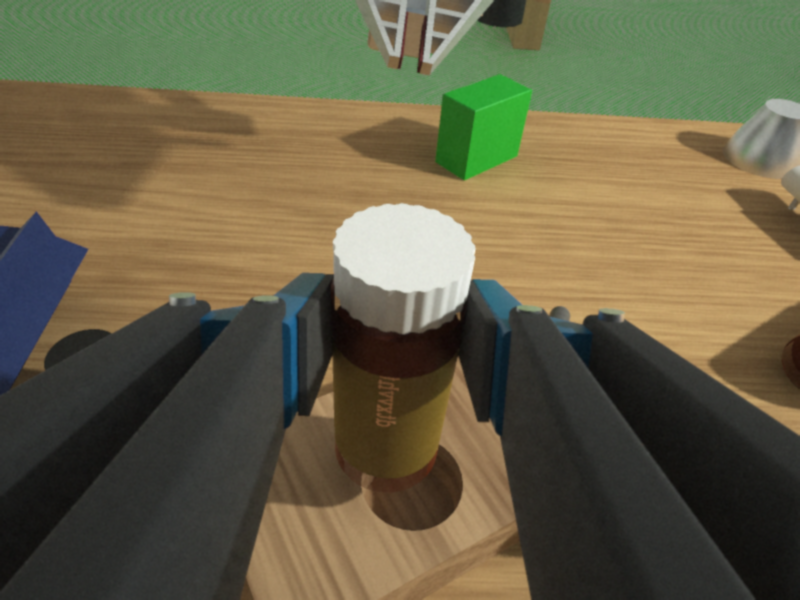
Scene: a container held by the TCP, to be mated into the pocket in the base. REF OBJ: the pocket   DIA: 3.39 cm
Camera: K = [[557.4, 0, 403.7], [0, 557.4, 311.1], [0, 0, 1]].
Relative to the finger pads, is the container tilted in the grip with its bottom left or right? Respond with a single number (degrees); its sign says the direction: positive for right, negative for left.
-2
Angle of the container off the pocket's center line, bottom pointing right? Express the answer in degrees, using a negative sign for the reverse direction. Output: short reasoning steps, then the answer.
Bottom at (386, 448)
50 mm back along its center line: (395, 345)
If it were straight, that would be at (392, 348)
The difference has a component of 2.3 px right
At about 3.86 px/mm, that's 2.3 / 3.86 = 0.6 mm
Its upper end leans asin(0.6 / 50) = 1° that way, so its bottom points left
Answer: -1
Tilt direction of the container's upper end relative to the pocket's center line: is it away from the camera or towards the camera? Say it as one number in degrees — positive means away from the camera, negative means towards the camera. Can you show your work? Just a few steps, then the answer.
Bottom at (386, 448)
50 mm back along its center line: (395, 345)
If it were straight, that would be at (392, 348)
The difference has a component of 3.2 px away from the camera
At about 2.94 px/mm, that's 3.2 / 2.94 = 1.1 mm
Its upper end leans asin(1.1 / 50) = 1° that way, so its bottom points towards the camera
Answer: +1
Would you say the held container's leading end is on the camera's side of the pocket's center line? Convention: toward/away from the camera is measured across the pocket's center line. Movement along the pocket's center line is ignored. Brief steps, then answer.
Bottom at (386, 448), pocket at (412, 480)
Gap along the axis ≈ 11.4 mm
Pushed straight in, it lands at (384, 465)
Its miss has a component of 11.4 px away from the camera
Scale that way ≈ 2.75 px/mm
Offset = 11.4 / 2.75 = 4.1 mm
Answer: no
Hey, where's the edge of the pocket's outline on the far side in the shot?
(416, 436)
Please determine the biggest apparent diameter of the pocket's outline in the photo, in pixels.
102
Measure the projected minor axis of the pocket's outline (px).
94
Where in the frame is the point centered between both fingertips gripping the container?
(397, 314)
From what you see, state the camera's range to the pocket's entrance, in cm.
19.3 cm
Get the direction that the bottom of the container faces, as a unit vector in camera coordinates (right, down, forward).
[-0.07, 0.71, 0.70]
